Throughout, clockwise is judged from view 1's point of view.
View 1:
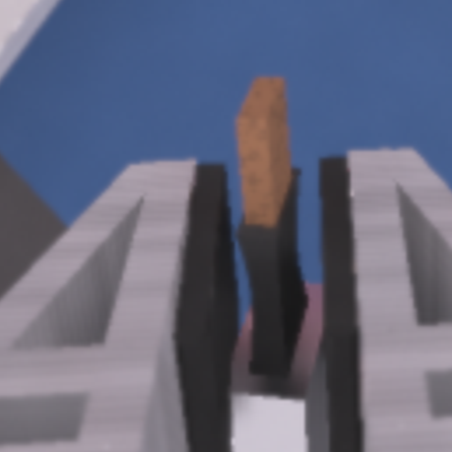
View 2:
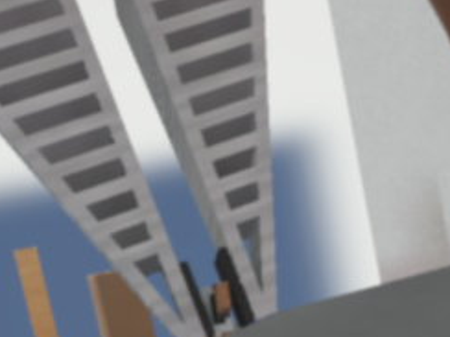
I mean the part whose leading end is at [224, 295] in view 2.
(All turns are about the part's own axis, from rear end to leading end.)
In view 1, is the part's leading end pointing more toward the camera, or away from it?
Toward
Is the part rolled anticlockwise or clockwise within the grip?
Clockwise
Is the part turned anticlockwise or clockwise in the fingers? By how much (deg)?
Clockwise, 12°
